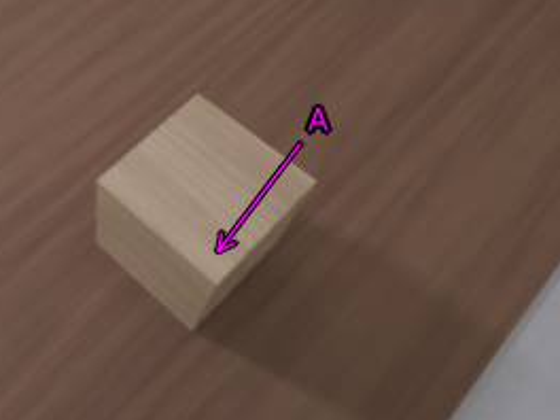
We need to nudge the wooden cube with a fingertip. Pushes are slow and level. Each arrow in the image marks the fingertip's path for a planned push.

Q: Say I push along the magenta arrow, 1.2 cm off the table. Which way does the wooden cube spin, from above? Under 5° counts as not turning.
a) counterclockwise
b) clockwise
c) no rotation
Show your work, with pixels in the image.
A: The push goes from (300, 143) to (218, 251).
In the image, it goes mostly down.
The center of mass is at (194, 215). Projected to the push's height, it's at (190, 228).
The push's line passes right of the center of mass.
Pushing down, right of the center of mass, turns it clockwise.
Answer: b
